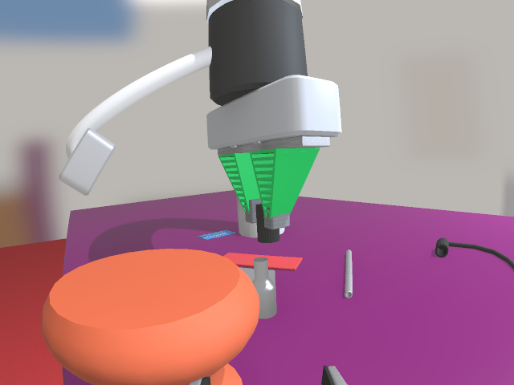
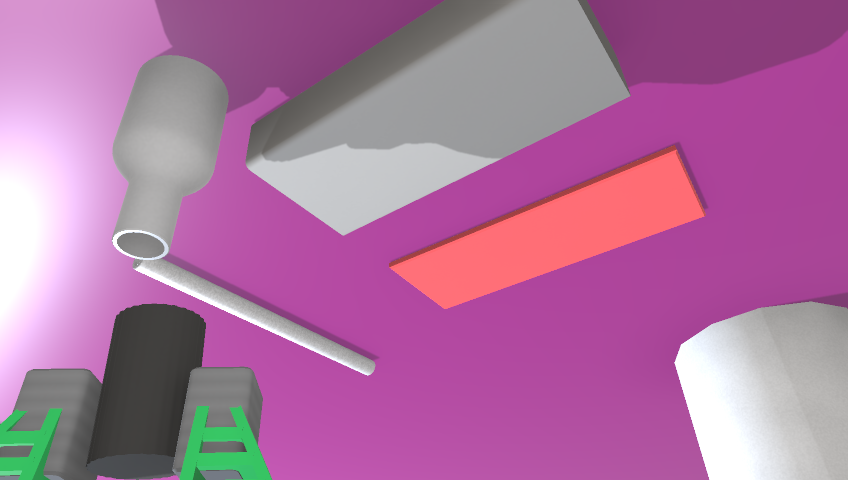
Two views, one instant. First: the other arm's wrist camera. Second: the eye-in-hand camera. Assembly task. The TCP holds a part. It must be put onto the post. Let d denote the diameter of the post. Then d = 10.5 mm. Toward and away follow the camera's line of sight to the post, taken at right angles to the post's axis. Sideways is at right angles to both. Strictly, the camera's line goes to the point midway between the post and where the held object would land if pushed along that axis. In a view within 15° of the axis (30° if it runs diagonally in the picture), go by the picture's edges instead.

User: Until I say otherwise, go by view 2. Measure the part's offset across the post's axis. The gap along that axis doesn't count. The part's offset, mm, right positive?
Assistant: 7.0 mm

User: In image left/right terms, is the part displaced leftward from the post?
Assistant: No

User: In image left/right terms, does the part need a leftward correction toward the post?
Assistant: Yes

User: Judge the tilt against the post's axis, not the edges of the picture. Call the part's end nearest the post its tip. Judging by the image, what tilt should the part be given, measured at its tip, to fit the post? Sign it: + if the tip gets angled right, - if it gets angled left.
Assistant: 4°

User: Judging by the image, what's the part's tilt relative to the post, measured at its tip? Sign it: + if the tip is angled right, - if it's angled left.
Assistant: -4°

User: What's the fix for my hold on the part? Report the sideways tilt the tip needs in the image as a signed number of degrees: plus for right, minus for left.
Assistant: 4°

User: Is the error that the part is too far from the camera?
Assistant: Yes

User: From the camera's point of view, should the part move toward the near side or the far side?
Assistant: Toward the near side.
